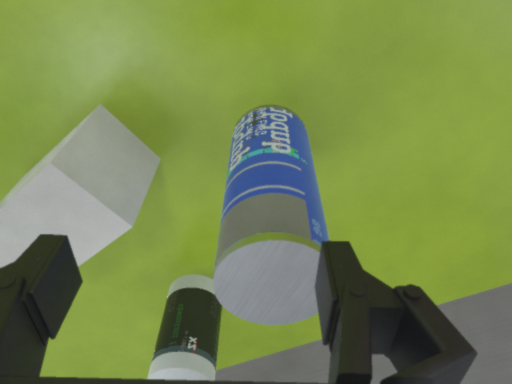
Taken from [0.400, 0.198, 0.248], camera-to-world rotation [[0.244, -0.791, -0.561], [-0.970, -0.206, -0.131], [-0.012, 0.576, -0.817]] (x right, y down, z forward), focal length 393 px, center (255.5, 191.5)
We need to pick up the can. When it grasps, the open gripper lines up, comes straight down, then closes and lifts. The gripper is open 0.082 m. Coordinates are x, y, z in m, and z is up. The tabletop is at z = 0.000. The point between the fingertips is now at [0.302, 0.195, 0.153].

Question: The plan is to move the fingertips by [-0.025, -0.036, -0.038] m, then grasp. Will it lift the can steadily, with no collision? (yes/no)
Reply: yes

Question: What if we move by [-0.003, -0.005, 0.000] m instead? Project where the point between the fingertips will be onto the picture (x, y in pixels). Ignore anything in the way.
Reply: [209, 269]

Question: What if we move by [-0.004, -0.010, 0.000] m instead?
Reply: [224, 274]

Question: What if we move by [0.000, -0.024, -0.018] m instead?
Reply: [264, 237]

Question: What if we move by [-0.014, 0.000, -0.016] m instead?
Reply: [196, 256]
